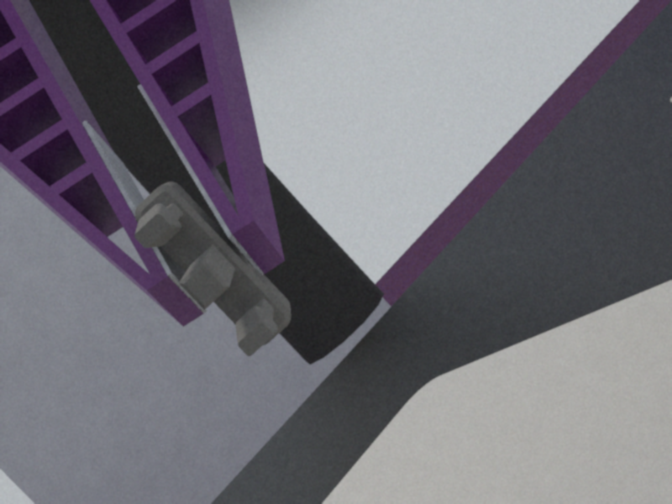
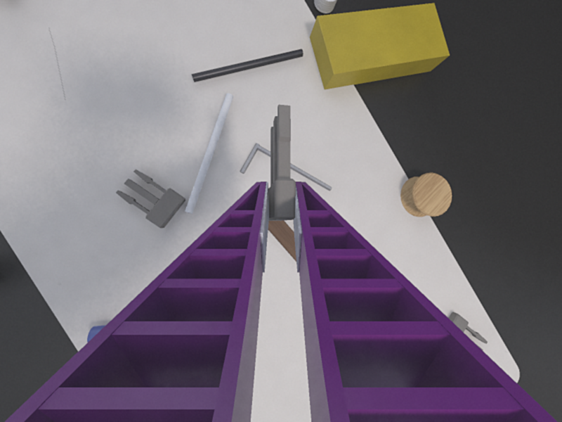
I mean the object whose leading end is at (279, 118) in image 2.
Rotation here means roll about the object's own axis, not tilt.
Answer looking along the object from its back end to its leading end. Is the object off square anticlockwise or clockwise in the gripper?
Clockwise
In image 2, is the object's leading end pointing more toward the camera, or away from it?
Away
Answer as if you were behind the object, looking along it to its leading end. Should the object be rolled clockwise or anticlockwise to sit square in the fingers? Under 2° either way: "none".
Anticlockwise
